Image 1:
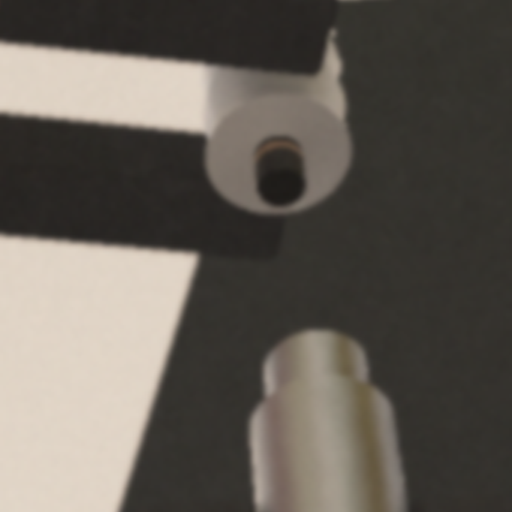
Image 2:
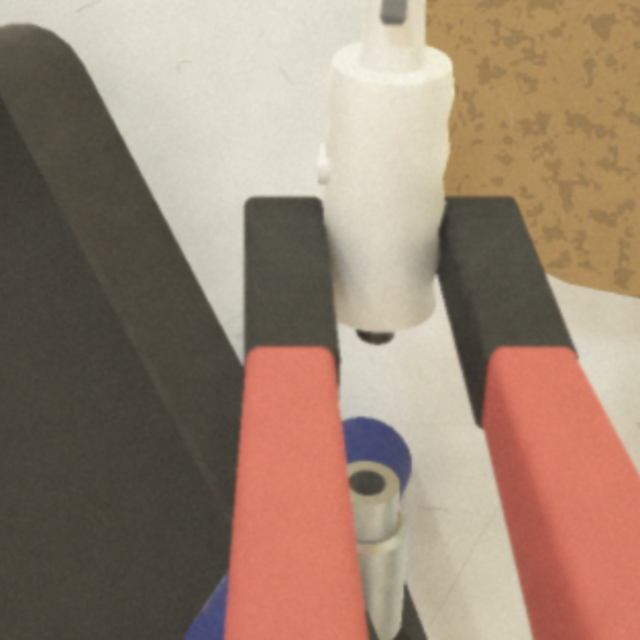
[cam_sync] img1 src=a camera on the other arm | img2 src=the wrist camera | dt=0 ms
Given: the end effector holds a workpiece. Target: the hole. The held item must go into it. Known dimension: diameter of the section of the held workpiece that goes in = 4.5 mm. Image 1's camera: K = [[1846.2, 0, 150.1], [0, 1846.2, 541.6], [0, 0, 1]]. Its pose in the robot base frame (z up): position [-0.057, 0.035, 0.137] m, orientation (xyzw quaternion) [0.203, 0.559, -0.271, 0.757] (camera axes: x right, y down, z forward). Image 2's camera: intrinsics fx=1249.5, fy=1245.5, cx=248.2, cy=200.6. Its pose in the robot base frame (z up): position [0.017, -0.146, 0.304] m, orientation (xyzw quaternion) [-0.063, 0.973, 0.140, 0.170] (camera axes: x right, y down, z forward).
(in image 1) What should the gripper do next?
Shift the workpiece 1.1 mm to the right. Then slide it straight in.
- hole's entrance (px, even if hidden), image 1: (315, 368)
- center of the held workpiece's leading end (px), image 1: (281, 188)
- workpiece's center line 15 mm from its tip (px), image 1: (270, 88)
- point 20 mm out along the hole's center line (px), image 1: (297, 210)
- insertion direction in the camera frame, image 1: [0.02, 0.75, -0.66]
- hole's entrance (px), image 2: (367, 482)
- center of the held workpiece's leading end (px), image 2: (375, 334)
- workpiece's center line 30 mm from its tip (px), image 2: (389, 94)
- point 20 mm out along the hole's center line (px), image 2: (374, 351)
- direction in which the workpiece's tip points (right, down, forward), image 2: [0.00, 0.88, 0.48]
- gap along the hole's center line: 23.1 mm
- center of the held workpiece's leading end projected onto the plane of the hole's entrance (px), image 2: (366, 488)
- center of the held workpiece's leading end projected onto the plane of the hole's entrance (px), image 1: (301, 368)
